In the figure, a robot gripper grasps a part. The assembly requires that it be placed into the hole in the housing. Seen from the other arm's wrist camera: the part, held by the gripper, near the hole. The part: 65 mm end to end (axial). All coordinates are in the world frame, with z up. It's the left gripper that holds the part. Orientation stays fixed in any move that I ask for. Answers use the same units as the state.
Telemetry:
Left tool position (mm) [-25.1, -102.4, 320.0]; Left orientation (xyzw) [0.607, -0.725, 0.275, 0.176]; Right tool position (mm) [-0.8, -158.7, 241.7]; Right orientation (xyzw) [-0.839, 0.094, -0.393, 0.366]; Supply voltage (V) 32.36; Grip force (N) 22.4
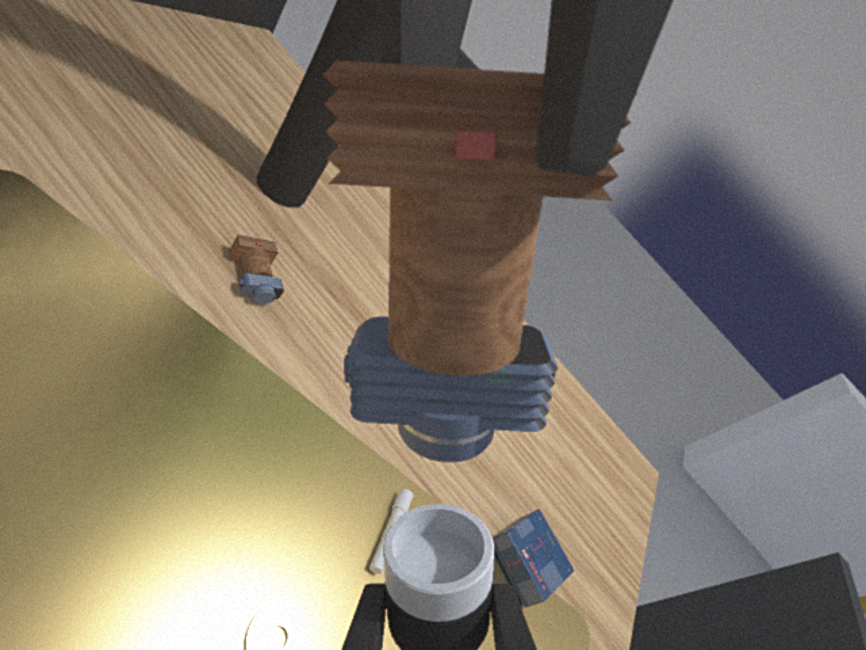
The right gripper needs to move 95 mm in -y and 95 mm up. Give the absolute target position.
[-0.8, -253.7, 336.7]
